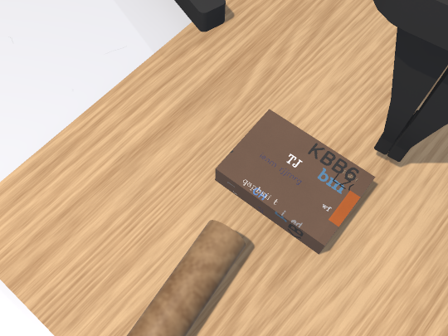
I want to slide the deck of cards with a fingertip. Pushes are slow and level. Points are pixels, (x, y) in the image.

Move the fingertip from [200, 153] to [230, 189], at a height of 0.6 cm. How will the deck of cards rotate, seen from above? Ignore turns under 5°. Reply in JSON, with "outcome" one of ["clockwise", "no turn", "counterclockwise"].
{"outcome": "counterclockwise"}
